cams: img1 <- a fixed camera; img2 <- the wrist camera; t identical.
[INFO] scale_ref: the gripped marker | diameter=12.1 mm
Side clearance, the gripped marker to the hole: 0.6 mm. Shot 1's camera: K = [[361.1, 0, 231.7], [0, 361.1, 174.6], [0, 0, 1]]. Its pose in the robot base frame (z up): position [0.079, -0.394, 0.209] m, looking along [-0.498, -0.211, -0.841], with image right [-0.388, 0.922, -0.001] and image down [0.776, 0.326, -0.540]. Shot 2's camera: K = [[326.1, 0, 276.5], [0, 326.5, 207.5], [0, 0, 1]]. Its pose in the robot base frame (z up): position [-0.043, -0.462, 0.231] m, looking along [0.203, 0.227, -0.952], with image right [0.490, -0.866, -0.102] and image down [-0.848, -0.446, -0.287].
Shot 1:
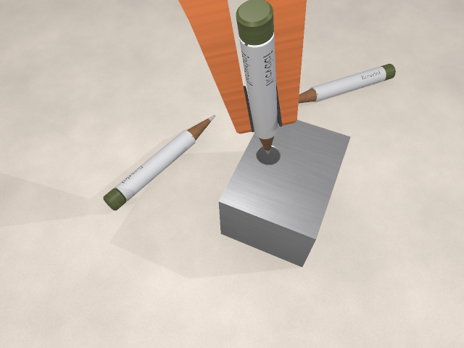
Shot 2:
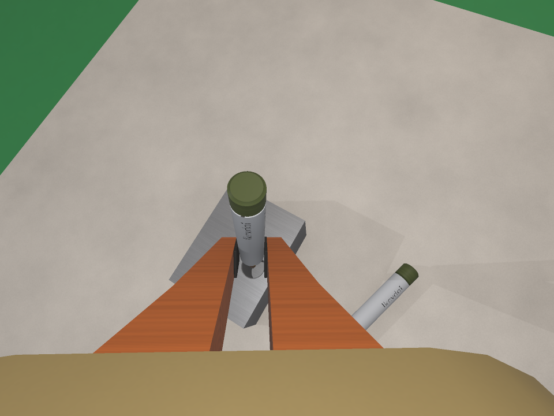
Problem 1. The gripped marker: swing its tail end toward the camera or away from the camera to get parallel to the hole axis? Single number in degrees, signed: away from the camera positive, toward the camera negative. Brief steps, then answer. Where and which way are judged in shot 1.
Leading end at (268, 153)
50 mm back along its center line: (263, 101)
If it were straight, that would be at (277, 88)
The difference has a component of 13.5 px toward the camera
At about 1.61 px/mm, that's 13.5 / 1.61 = 8.4 mm
Its tail end leans asin(8.4 / 50) = 10° that way, so its leading end points away from the camera
Answer: +10
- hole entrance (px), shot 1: (268, 154)
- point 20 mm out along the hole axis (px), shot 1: (271, 132)
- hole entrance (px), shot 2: (253, 266)
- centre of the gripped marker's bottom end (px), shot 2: (252, 267)
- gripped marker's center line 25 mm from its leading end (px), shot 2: (252, 255)
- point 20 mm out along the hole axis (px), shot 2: (246, 261)
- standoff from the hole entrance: 0.3 mm
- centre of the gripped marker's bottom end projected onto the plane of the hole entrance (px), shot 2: (253, 267)
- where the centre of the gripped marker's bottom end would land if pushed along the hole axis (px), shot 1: (268, 153)

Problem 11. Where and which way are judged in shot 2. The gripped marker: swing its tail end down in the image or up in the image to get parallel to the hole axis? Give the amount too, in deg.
down, 8°

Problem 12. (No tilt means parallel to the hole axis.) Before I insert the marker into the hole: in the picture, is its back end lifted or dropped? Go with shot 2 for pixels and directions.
Lifted
